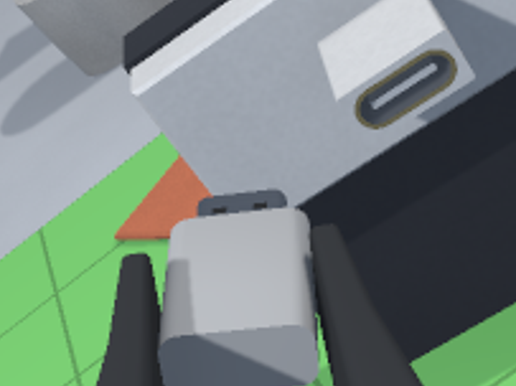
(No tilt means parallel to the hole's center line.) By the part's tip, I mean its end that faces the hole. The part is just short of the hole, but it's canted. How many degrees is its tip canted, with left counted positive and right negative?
-4°
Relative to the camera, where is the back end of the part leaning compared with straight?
Toward the camera
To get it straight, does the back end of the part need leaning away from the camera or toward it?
Away from the camera
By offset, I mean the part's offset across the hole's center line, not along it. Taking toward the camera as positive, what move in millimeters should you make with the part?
4 mm
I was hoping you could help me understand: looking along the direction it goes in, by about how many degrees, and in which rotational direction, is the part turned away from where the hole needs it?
27° clockwise
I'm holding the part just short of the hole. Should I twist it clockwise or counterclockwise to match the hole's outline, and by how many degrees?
Counterclockwise, 27 degrees.
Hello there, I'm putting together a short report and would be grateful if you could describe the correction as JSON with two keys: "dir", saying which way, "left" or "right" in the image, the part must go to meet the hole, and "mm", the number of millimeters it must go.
{"dir": "right", "mm": 17}
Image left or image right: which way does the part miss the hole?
Image left
